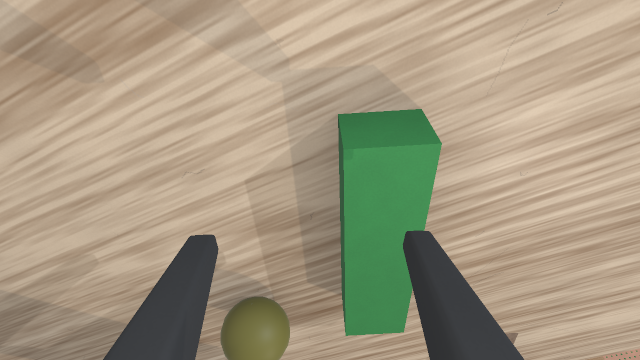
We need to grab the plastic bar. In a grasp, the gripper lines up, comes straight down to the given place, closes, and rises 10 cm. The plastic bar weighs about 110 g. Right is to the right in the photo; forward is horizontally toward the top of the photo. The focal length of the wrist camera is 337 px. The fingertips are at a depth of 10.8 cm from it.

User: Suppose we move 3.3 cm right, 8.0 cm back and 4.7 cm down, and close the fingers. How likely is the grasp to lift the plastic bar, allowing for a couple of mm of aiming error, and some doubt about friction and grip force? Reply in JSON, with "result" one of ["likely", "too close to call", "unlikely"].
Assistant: {"result": "likely"}

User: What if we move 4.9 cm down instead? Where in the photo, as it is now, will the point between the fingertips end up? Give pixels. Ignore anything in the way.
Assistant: (309, 155)
